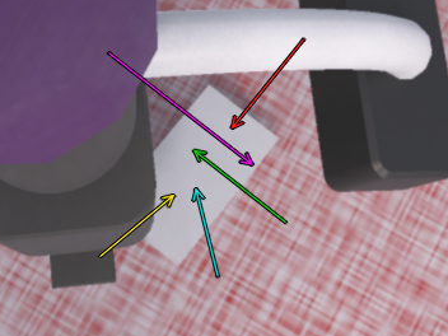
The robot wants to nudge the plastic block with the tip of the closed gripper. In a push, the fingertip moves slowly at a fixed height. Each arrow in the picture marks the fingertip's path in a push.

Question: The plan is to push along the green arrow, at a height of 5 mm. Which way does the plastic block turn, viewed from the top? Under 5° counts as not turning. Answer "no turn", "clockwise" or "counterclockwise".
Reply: counterclockwise
